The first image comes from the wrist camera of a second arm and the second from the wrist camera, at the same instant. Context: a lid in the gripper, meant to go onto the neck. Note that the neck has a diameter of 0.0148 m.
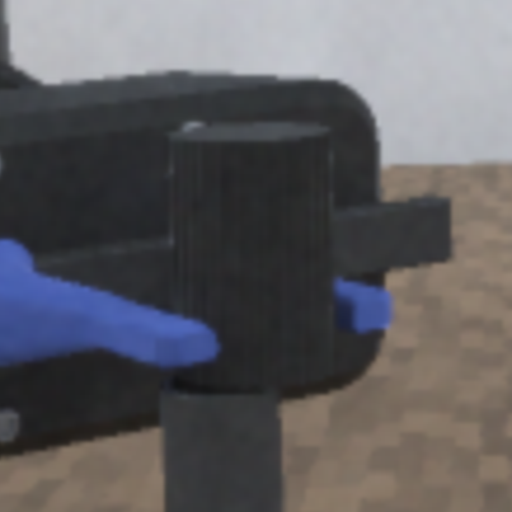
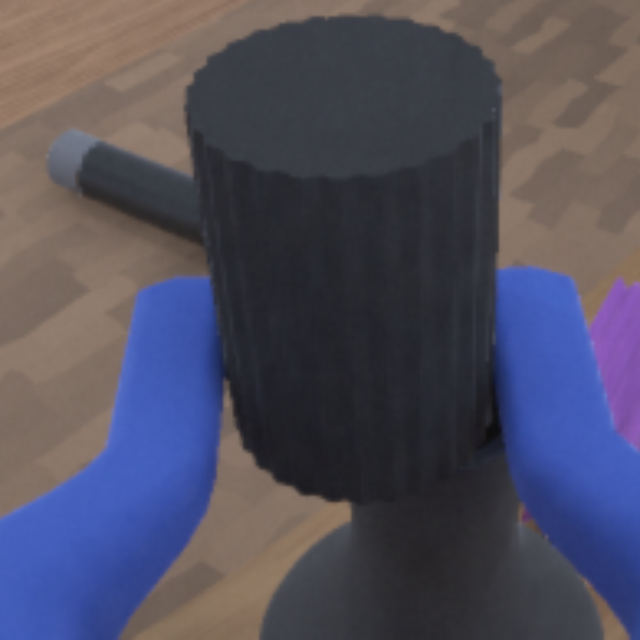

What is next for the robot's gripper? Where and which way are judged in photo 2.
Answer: Move the lid 5.8 mm right and 0.9 mm away from the camera. Then guide it straight on.
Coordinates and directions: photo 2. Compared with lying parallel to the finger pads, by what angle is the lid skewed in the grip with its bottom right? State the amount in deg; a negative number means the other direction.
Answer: +1.3
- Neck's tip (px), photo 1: [218, 382]
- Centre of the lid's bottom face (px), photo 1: [255, 369]
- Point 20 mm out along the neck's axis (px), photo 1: [211, 223]
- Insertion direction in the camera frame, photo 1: [0.06, 0.99, 0.14]
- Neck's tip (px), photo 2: [436, 401]
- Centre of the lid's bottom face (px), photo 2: [363, 405]
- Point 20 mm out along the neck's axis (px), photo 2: [439, 209]
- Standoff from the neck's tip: 0.7 mm
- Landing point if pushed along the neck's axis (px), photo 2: [363, 411]
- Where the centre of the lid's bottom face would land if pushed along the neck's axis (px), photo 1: [255, 374]
